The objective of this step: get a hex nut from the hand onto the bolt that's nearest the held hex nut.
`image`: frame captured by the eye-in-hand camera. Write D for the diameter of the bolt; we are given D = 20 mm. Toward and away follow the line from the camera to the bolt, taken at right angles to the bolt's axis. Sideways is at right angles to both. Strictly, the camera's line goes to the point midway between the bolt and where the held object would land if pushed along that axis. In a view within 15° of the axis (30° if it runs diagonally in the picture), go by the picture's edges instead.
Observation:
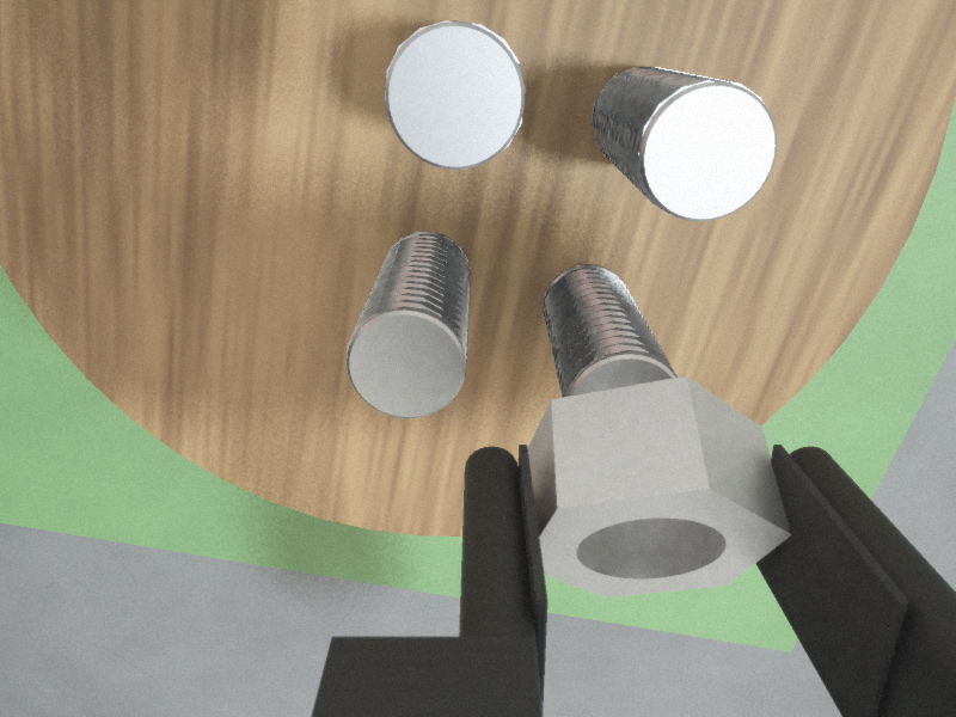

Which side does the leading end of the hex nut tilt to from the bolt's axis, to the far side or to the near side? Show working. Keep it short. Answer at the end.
Leading end at (635, 445)
10 mm back along its center line: (643, 504)
If it were straight, that would be at (649, 482)
The difference has a component of 24.0 px to the far side
At about 5.78 px/mm, that's 24.0 / 5.78 = 4.2 mm
Its back end leans asin(4.2 / 10) = 25° that way, so its leading end points to the near side
Answer: Near side

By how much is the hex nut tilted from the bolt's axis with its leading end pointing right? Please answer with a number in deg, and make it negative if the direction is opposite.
11

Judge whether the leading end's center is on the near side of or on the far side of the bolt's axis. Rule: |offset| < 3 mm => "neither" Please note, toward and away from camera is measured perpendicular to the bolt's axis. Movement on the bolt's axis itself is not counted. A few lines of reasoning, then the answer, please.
Leading end at (635, 445), bolt at (625, 408)
Gap along the axis ≈ 9.3 mm
Pushed straight on, it lands at (624, 416)
Its miss has a component of 6.7 px to the far side
Scale that way ≈ 5.27 px/mm
Offset = 6.7 / 5.27 = 1.3 mm
Answer: neither

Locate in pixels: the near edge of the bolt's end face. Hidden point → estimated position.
(607, 362)

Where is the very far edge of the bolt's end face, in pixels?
(641, 452)

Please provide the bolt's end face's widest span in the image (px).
111 px

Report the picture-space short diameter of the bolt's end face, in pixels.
95 px

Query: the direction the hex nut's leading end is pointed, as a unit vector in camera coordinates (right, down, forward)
[0.02, -0.78, 0.62]

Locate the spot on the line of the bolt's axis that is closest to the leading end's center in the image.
(636, 437)
